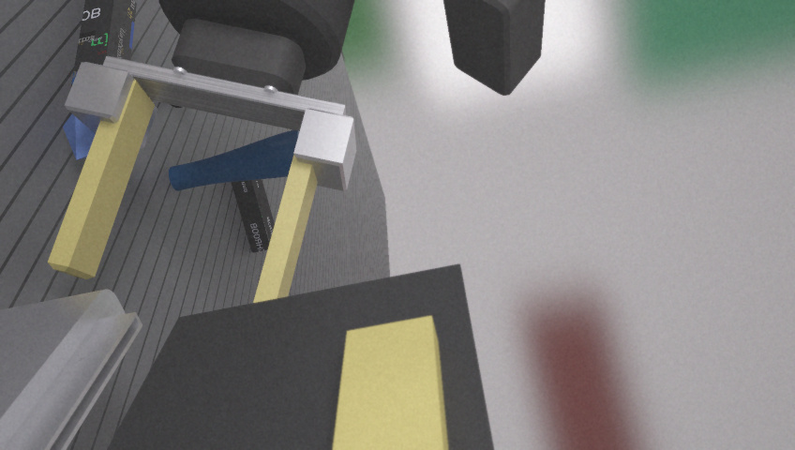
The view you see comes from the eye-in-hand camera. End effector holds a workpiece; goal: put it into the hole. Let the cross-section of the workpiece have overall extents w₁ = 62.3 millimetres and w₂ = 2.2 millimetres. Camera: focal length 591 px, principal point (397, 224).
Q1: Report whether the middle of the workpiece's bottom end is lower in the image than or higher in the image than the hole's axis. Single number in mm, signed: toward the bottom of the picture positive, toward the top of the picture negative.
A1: 2.5
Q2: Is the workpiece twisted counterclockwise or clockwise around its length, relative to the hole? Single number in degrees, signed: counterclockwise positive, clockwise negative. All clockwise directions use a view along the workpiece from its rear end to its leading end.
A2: 0
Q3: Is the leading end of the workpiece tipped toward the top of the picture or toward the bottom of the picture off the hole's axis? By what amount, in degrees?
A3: 0°
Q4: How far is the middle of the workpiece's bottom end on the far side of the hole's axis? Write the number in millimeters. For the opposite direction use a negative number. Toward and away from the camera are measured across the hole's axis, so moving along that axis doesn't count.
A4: -5.0
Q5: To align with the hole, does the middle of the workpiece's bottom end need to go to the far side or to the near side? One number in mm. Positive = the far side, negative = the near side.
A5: 5.0
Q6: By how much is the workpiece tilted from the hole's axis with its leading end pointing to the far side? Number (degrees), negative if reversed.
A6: 0
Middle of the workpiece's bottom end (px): (136, 401)
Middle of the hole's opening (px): (87, 399)
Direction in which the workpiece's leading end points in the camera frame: [-0.98, 0.19, 0.10]
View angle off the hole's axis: 55°
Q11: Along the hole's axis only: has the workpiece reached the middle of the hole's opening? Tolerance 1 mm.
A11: No
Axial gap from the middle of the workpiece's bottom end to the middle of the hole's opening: 15.6 mm
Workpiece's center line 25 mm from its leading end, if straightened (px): (237, 383)
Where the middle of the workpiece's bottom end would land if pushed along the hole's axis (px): (74, 412)
